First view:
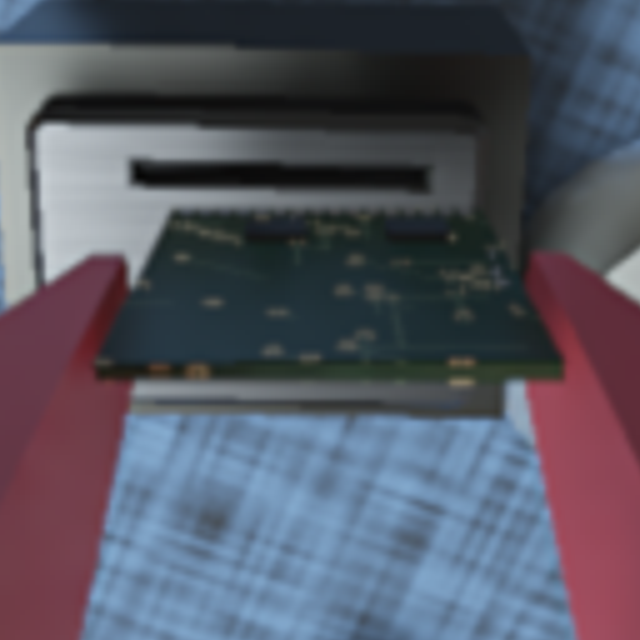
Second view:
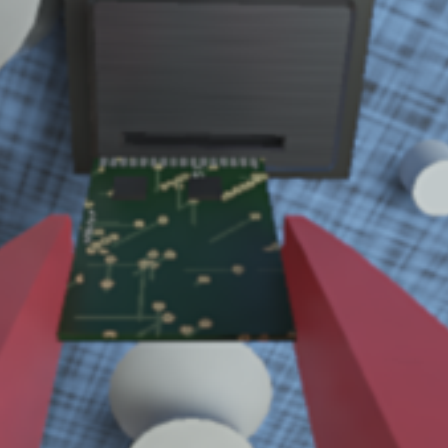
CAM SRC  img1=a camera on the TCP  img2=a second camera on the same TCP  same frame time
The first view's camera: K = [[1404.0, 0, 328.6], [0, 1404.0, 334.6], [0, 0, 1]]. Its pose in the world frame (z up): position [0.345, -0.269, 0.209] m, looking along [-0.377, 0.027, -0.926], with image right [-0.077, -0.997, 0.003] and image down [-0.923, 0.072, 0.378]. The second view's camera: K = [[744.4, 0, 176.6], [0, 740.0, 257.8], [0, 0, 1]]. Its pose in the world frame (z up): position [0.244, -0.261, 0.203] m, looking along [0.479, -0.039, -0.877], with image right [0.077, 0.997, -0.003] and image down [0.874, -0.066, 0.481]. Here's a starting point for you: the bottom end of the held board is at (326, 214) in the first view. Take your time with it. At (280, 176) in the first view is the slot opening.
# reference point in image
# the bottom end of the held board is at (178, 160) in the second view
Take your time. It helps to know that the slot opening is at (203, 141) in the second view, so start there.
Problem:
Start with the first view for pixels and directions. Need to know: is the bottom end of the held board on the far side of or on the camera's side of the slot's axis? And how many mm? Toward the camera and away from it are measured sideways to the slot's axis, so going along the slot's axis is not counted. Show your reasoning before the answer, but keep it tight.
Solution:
The first view: tip at (326, 214), slot at (280, 176)
The second view: tip at (178, 160), slot at (203, 141)
Let g be the gap along the axis, d the offset away from the first view's camera, and s the offset to the right in the first view
s ≈ 5.4 mm
In the first view it looks 3.7 mm out along the axis: 0.27 g + 0.96 d - 0.06 s = 3.7
In the second view it looks 3.4 mm out along the axis: 0.34 g - 0.93 d - 0.14 s = 3.4
Solving: g = 13.4 mm, d = 0.4 mm
Final answer: Far side, 0.4 mm
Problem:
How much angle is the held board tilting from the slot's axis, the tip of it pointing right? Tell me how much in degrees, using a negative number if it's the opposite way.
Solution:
0
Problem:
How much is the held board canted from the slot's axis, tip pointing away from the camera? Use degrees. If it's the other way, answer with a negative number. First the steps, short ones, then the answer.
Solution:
If it were straight, the held board would be seen about 17° from end-on
It's seen about 12° from end-on
Its rear end leans 17 - 12 = 5° towards the camera, so its tip points away from the camera
Final answer: 5
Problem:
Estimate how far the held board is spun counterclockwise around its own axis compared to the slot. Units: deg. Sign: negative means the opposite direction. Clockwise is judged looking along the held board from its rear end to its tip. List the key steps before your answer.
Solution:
Across its tip, its midline runs from (171, 215) to (480, 214)
Matched to the slot, that would run from (170, 212) to (480, 217)
So it's rolled about 1° counterclockwise
Final answer: 1
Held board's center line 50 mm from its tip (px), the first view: (329, 349)
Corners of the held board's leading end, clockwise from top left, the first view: (170, 208), (481, 207), (480, 221), (171, 222)
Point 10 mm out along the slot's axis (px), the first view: (278, 200)
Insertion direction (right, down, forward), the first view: [0.00, -0.38, 0.93]
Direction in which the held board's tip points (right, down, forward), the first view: [-0.01, -0.29, 0.96]
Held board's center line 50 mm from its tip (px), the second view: (176, 314)
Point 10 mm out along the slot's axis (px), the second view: (204, 158)
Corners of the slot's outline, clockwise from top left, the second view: (123, 134), (283, 138), (282, 148), (123, 145)
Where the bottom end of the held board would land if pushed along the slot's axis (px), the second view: (178, 138)
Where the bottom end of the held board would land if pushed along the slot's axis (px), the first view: (325, 181)
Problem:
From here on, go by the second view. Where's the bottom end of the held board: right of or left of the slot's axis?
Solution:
Left
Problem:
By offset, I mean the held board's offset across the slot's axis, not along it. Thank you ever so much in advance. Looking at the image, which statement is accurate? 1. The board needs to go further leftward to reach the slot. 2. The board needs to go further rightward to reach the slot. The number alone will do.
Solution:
2
